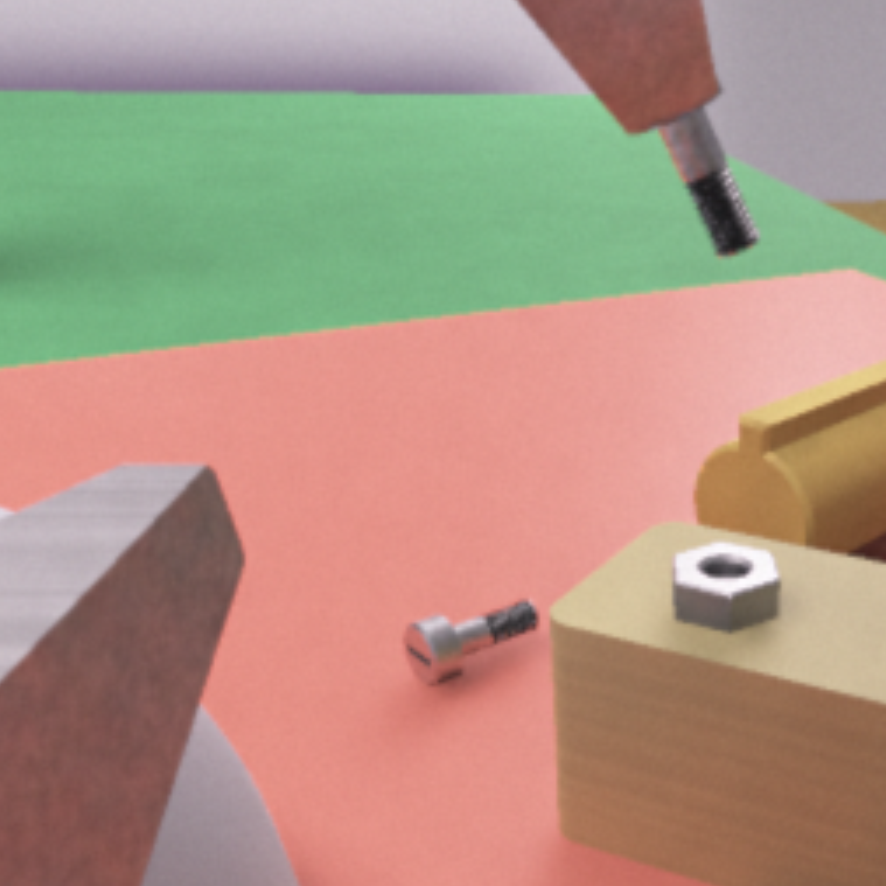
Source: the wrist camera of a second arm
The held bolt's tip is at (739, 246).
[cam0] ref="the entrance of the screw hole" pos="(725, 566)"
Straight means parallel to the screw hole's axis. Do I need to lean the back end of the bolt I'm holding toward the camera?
No.
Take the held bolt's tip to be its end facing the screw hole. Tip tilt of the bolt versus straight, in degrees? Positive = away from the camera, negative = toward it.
+6.3°
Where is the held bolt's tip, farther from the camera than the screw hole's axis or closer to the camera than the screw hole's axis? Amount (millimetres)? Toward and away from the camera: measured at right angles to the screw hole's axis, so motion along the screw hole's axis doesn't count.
closer, 2.8 mm
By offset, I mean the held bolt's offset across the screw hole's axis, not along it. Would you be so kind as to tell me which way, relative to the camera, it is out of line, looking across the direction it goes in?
Toward the camera
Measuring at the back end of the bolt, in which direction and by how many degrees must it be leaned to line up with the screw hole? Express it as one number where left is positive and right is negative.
-25.2°
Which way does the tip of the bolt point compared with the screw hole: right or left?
Right
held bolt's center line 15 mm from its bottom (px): (686, 130)
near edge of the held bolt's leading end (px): (740, 254)
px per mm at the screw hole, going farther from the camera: 3.3
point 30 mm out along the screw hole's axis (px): (729, 353)
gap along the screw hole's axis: 44.2 mm
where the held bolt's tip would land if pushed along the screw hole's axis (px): (731, 575)
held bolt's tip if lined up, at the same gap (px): (732, 241)
